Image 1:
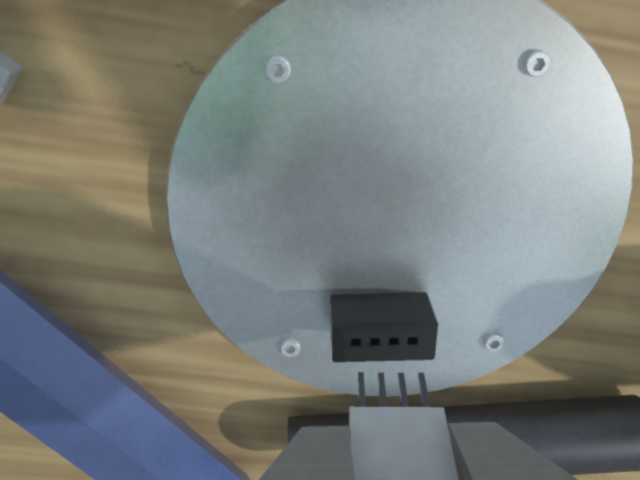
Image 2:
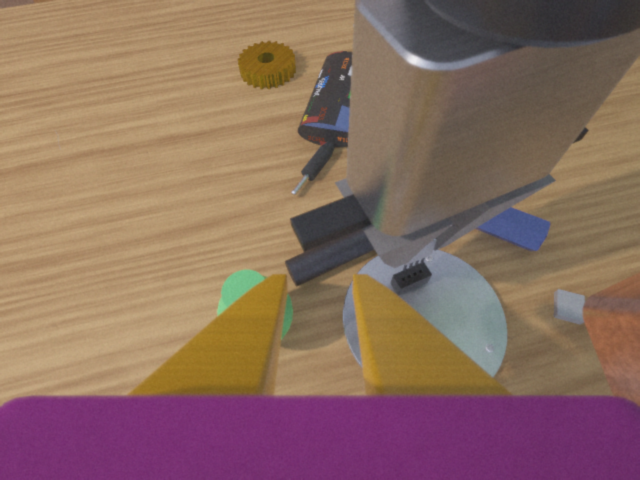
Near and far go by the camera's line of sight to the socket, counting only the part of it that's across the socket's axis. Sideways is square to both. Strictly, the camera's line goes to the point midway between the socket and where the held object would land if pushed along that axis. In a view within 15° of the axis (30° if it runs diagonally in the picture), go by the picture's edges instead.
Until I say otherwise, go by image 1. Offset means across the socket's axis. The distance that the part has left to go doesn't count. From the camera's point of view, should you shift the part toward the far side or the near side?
The near side
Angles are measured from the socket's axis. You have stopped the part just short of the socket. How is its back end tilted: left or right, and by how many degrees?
Left, 4°
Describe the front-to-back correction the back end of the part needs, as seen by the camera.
Leaning toward the camera
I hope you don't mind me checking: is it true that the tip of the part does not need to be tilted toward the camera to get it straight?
Yes
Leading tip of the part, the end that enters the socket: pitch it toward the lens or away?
Away
